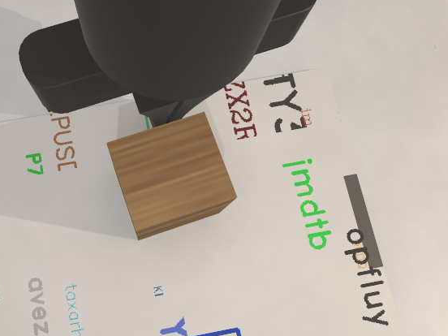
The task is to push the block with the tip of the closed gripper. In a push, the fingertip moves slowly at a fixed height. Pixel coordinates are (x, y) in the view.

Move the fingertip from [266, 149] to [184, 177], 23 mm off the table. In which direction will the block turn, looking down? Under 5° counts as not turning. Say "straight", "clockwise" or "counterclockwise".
straight
